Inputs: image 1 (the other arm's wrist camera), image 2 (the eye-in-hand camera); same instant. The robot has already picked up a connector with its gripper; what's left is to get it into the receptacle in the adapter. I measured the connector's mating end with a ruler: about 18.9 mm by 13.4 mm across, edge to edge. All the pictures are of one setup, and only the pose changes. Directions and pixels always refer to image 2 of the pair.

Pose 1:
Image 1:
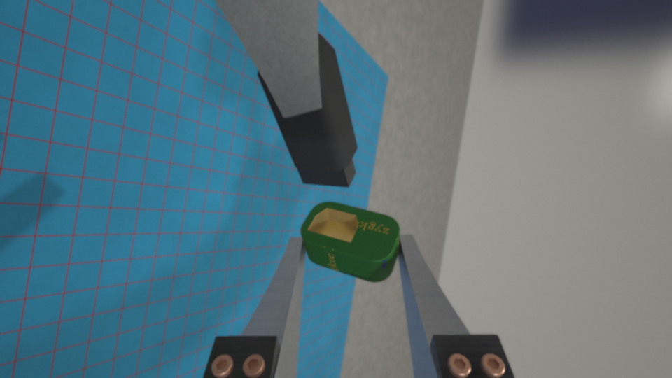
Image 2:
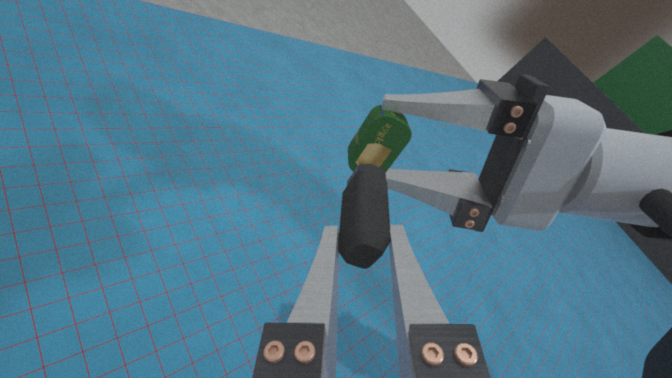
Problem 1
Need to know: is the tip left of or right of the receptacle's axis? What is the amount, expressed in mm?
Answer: left, 5.5 mm
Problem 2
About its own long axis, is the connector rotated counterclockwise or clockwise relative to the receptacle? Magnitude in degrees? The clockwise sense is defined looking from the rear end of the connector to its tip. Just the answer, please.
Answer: counterclockwise, 3°
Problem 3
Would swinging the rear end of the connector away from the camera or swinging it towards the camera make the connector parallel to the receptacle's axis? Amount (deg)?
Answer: towards, 6°
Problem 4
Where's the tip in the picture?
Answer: [364, 177]

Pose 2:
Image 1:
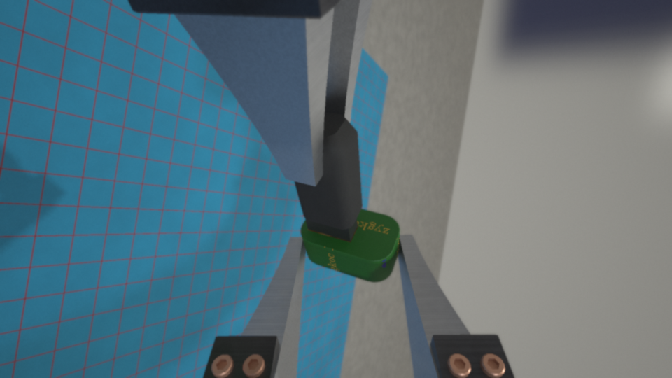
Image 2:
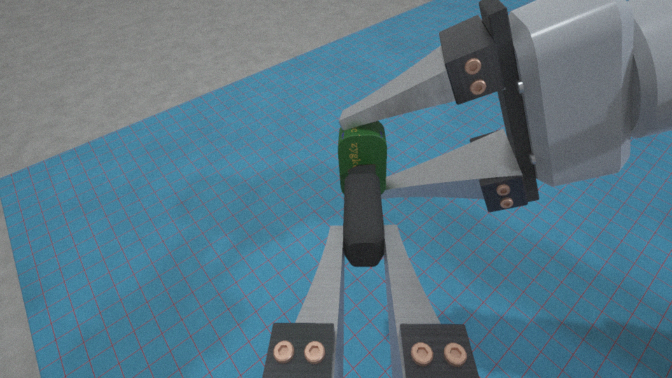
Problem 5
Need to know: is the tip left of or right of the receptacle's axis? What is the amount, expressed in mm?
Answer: 0.0 mm
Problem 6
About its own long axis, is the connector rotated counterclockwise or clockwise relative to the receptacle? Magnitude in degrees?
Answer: 0°
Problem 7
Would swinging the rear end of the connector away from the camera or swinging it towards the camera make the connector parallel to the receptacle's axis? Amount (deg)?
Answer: 0°
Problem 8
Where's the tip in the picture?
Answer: [361, 180]
